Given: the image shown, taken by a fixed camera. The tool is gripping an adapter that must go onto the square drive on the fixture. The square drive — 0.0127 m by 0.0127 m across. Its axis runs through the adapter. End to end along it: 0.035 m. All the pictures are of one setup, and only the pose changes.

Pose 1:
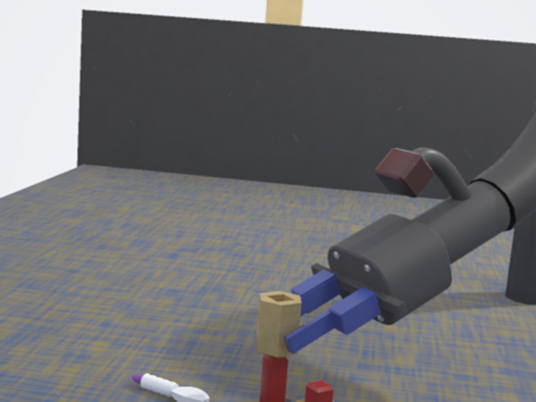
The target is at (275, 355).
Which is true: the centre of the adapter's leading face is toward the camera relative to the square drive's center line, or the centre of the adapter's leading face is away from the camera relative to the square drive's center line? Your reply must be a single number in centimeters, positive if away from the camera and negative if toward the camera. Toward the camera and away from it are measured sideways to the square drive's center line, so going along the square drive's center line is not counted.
0.0
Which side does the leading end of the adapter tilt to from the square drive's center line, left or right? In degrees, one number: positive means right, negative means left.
0
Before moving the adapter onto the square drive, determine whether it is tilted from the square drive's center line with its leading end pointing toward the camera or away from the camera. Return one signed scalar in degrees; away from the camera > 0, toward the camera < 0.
0
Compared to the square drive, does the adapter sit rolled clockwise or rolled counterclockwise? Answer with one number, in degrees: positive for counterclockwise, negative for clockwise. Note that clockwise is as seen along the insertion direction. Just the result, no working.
0
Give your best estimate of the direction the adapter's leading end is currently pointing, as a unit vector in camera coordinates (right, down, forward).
[-0.07, 0.98, 0.19]
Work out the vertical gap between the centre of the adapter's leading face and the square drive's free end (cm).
0.4 cm

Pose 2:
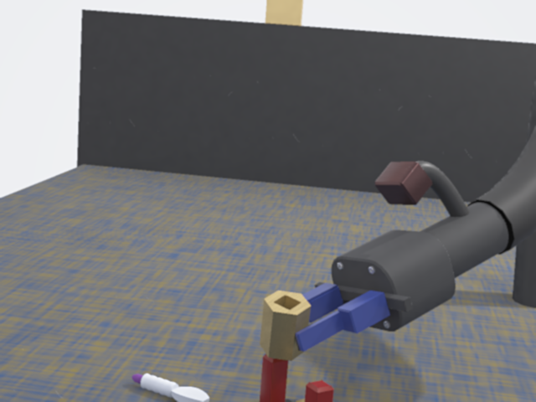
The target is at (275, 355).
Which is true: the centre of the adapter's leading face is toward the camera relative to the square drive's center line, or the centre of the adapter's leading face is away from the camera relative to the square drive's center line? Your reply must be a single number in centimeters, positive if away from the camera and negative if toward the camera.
-0.1
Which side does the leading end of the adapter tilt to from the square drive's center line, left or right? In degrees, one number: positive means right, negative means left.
-1
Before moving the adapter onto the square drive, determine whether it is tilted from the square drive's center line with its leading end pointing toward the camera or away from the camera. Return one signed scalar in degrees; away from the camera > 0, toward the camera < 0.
14
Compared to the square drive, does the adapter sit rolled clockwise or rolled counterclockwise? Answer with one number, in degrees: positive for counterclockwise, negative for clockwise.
21
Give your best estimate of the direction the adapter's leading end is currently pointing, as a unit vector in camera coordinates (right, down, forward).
[-0.09, 0.90, 0.42]
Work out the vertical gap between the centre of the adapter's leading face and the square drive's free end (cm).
0.6 cm

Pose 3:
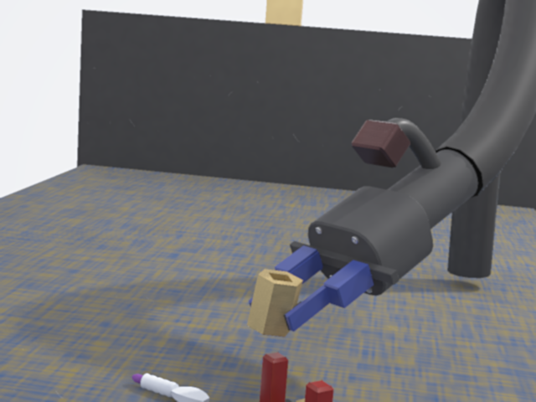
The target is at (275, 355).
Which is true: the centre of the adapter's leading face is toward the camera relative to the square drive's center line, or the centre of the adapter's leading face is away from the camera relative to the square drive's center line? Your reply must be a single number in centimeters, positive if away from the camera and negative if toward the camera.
-0.4
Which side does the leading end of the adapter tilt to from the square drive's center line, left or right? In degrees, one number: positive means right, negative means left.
-8
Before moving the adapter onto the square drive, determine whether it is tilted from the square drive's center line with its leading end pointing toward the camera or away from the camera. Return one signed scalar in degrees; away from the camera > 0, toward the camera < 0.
2
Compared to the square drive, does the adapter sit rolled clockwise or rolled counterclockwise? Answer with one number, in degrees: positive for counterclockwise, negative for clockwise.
-18
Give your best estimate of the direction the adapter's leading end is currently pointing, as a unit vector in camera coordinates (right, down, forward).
[-0.21, 0.95, 0.22]
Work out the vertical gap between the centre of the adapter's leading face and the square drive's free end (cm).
2.0 cm

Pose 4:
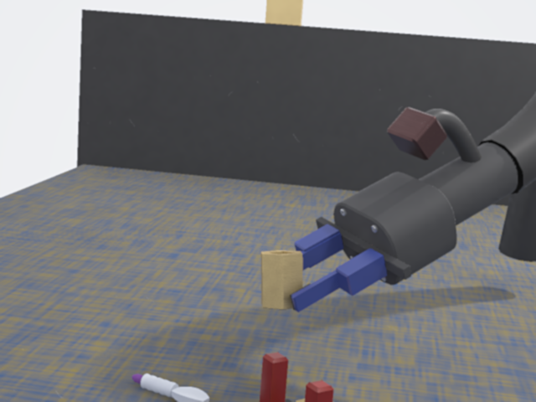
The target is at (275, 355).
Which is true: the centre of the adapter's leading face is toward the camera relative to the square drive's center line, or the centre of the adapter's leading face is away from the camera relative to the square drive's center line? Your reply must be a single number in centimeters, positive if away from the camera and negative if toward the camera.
0.7
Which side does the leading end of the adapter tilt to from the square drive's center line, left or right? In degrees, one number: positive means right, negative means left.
5
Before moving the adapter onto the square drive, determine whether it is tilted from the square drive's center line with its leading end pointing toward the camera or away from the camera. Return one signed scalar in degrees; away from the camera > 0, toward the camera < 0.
-8
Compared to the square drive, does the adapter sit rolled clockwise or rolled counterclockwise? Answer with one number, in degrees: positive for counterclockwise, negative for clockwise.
1
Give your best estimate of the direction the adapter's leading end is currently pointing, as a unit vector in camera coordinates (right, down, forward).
[0.01, 1.00, 0.05]
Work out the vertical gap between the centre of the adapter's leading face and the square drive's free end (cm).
3.2 cm

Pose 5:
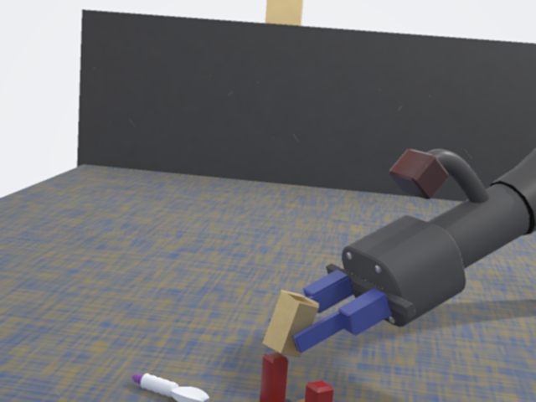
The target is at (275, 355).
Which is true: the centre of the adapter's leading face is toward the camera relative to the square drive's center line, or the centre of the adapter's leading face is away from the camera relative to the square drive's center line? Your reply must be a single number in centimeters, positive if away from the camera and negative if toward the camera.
0.2
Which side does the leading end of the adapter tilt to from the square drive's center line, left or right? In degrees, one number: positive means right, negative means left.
-15
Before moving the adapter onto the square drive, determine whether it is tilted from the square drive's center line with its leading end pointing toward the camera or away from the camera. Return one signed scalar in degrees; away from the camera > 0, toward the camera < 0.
-6
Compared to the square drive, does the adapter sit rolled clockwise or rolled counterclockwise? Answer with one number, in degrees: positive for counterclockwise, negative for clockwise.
-7
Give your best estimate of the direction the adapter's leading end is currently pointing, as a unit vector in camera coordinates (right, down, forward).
[-0.34, 0.94, 0.09]
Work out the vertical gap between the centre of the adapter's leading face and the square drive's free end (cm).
0.5 cm

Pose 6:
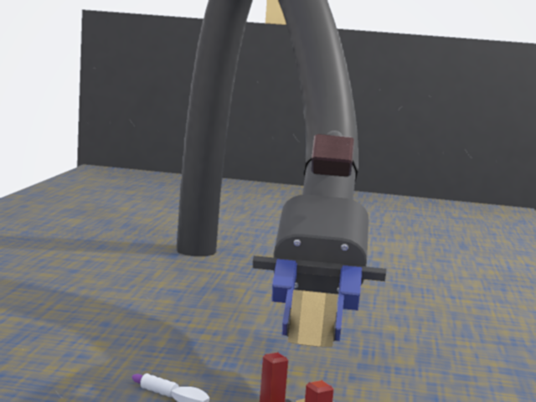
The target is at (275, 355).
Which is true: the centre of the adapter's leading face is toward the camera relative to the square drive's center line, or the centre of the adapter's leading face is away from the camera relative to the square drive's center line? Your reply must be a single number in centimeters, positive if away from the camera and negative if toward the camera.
1.4
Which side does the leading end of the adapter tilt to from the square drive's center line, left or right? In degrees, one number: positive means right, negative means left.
-1
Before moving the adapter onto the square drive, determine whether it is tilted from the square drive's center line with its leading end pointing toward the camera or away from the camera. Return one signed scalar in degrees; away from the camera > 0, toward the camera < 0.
-18
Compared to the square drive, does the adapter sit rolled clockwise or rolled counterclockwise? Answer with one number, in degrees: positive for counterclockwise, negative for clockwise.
20
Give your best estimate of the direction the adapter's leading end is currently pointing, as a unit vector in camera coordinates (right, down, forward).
[-0.11, 0.99, -0.11]
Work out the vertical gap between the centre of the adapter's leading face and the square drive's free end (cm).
0.4 cm

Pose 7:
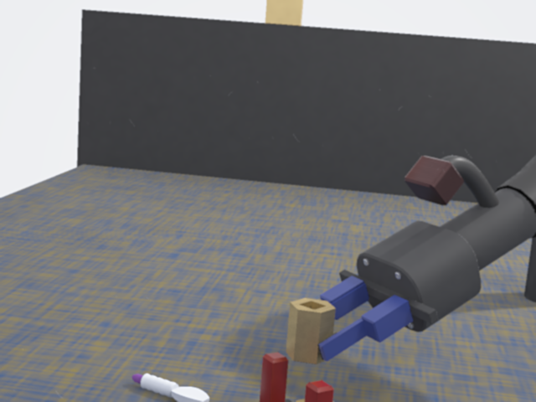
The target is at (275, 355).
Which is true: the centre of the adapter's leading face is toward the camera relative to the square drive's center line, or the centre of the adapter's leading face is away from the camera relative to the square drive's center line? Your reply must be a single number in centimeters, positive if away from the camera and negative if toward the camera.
0.4
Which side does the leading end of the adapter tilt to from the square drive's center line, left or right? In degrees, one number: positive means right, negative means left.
0
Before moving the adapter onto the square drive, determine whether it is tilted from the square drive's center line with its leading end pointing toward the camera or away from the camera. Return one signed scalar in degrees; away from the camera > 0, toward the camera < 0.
0
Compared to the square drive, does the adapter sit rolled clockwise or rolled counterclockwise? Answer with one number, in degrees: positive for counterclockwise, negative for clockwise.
16
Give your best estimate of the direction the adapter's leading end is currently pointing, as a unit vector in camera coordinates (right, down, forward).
[-0.07, 0.98, 0.19]
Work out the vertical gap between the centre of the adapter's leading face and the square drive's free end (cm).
0.0 cm
